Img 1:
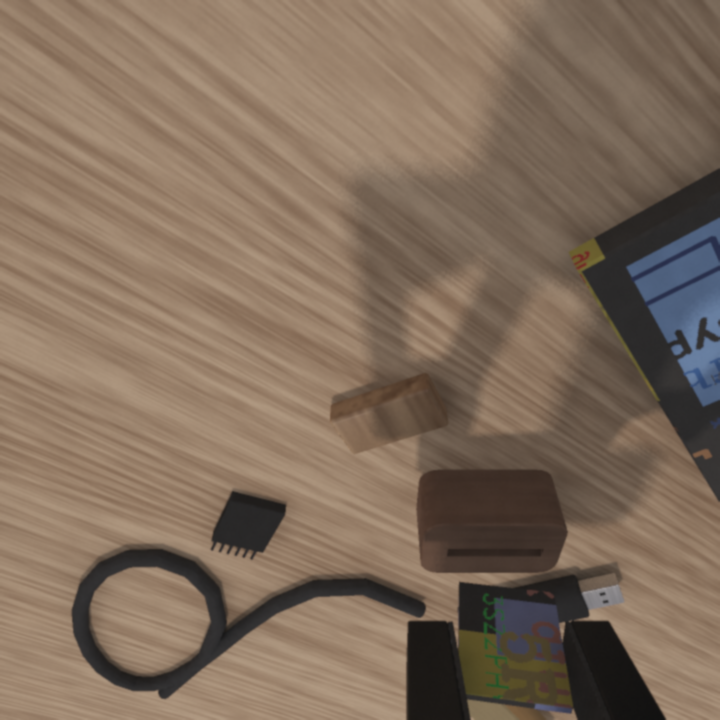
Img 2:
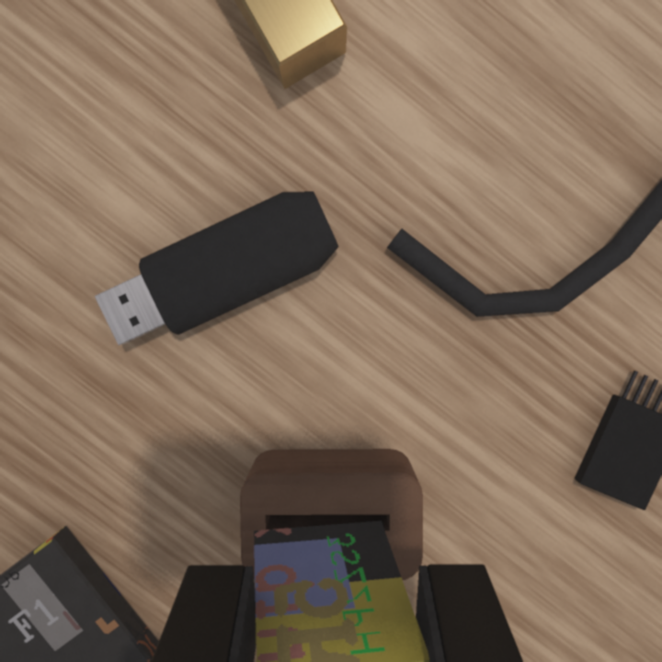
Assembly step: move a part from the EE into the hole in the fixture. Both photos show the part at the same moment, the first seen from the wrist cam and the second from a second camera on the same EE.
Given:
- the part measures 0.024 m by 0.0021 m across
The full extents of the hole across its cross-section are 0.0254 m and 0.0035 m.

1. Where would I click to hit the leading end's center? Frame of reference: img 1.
[505, 589]
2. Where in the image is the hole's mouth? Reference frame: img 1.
[494, 552]
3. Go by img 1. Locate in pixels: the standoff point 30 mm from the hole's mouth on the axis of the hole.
[515, 667]
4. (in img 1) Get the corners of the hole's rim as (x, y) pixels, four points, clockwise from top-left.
[447, 549], [543, 549], [541, 556], [446, 556]
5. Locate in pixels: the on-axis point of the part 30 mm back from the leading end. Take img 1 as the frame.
[514, 694]
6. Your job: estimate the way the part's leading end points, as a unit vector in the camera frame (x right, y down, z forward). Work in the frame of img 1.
[0.14, -0.44, 0.89]
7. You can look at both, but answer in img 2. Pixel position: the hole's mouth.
[327, 522]
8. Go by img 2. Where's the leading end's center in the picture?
[318, 529]
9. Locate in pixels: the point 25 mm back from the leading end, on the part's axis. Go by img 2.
[338, 635]
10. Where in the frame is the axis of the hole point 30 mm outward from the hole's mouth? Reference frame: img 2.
[325, 600]
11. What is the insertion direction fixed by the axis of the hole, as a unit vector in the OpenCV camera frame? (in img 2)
[0.01, -0.07, 1.00]
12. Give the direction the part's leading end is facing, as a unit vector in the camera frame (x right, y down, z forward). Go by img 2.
[-0.14, -0.31, 0.94]
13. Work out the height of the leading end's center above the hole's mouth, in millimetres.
9.2 mm
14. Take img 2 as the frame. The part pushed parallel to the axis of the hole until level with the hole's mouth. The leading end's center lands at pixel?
[319, 511]
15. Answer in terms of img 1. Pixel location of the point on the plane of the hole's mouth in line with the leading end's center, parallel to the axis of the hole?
[499, 557]
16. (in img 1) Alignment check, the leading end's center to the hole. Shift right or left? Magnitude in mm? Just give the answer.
Left, 1.0 mm
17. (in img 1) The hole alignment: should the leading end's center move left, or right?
Left
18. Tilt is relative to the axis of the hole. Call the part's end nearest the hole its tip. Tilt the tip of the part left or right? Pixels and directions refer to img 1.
Left
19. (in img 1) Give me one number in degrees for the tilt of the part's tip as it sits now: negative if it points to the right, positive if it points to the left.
-5°
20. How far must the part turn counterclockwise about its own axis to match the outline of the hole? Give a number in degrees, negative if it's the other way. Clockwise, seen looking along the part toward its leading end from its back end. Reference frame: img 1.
0
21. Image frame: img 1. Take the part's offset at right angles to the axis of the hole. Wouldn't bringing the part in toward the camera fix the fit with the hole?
Yes
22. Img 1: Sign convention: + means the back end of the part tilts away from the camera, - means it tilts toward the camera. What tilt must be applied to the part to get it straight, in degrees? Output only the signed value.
+15
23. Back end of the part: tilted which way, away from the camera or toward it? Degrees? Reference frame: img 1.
Toward the camera, 15°
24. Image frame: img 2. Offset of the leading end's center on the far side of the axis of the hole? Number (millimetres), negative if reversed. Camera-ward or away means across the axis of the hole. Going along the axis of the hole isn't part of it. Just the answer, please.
-2.3
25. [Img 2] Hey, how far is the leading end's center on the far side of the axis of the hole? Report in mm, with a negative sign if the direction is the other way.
-2.3
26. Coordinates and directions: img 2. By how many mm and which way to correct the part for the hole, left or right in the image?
1.7 mm right
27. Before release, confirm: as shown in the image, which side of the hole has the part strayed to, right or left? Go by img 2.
Left
